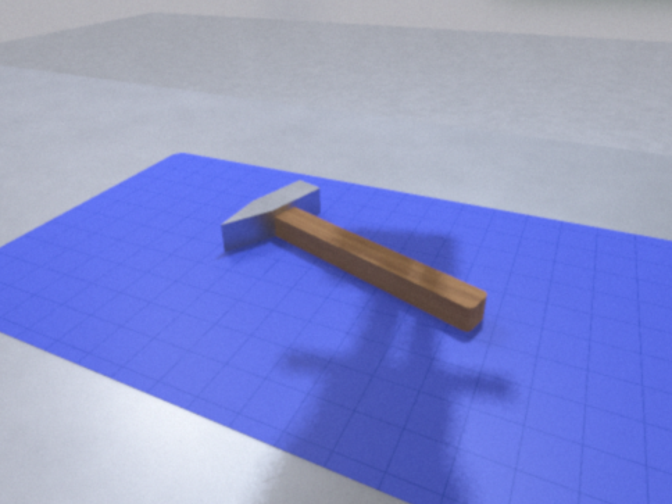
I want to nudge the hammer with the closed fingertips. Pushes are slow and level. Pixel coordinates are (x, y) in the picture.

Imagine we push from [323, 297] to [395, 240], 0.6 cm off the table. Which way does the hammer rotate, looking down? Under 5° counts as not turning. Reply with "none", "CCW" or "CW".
CCW

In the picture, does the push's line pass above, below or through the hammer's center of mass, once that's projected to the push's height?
Below it

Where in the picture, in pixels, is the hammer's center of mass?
[286, 216]

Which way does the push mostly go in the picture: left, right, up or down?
right
